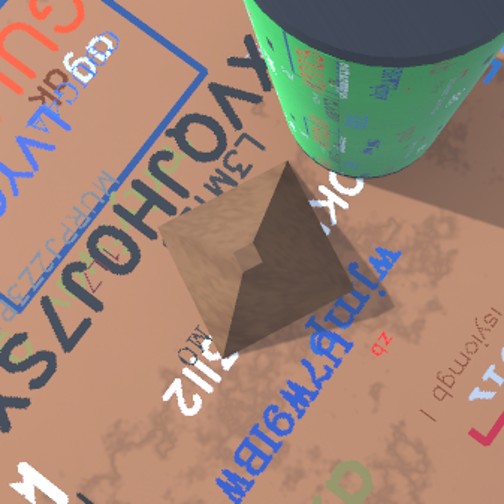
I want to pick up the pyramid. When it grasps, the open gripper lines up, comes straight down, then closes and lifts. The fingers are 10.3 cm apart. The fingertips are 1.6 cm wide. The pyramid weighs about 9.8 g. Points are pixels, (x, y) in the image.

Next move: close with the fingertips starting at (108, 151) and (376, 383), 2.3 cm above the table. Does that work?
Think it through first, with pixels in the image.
Way in: clear.
Between the pads: nothing. They close 0.5 cm short of it.
Answer: No.
